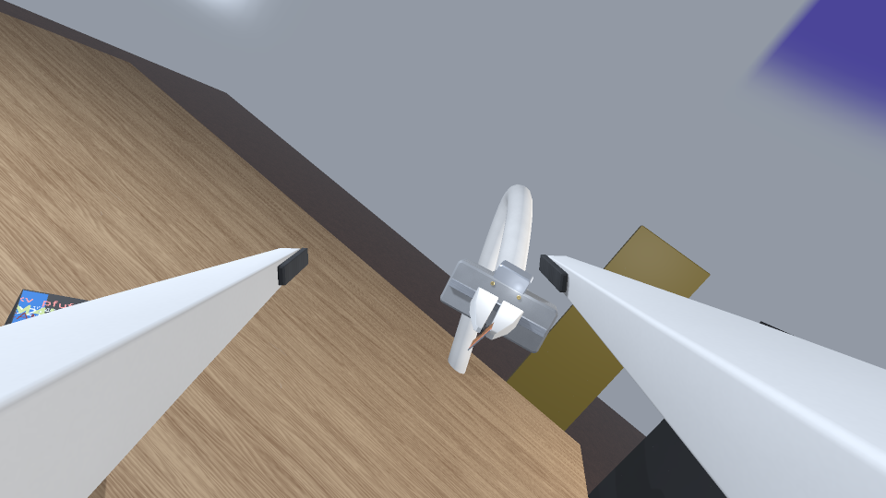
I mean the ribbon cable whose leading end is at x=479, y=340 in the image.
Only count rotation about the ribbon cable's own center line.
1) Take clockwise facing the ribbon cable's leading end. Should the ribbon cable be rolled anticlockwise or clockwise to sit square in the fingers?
anticlockwise
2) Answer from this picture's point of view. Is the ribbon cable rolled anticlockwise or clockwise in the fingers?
clockwise
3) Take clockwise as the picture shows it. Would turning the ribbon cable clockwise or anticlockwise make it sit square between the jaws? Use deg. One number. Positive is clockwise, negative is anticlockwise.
-19.3
